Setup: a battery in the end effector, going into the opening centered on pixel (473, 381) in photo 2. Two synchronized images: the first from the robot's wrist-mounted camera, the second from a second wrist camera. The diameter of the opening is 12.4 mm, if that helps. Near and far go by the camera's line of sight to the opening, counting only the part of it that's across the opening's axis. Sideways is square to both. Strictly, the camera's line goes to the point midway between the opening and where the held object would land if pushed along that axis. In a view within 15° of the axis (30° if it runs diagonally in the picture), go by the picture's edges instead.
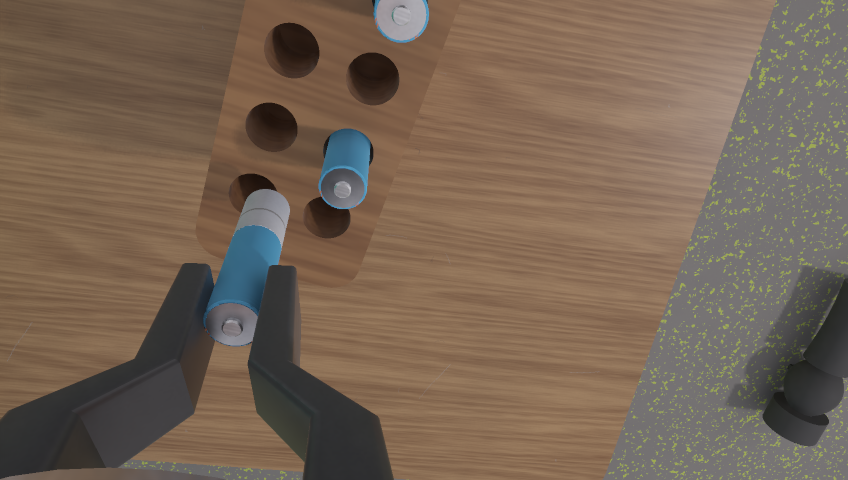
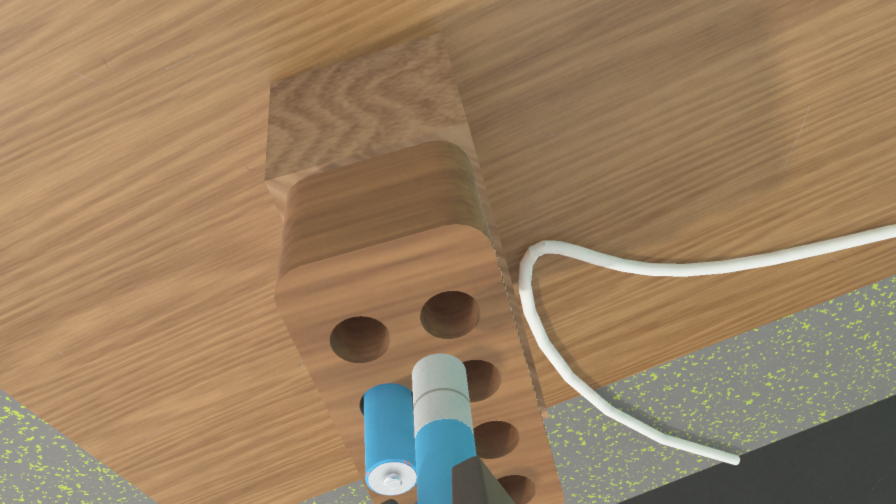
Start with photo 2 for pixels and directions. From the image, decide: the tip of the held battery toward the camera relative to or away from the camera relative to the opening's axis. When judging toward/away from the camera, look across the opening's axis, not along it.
toward
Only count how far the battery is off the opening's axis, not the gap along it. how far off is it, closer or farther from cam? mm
closer, 14.5 mm
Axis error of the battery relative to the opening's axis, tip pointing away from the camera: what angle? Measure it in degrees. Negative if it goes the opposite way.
0
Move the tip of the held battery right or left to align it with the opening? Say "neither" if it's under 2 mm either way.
right
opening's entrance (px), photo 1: (271, 127)
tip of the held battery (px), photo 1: (267, 208)
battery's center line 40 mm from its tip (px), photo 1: (237, 311)
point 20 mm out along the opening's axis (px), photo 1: (255, 160)
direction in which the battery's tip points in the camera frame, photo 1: [-0.07, -0.51, 0.86]
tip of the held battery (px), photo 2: (438, 372)
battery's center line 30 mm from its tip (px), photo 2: (449, 497)
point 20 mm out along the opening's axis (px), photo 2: (485, 451)
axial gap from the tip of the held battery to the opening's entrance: 11.3 mm
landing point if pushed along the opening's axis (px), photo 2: (433, 335)
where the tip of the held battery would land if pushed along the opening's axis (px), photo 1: (275, 187)
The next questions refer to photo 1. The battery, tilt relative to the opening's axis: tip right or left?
left
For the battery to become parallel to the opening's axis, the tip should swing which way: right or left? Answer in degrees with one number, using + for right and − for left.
2
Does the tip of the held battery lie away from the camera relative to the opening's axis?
yes
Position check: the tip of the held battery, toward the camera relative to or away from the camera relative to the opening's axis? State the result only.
away
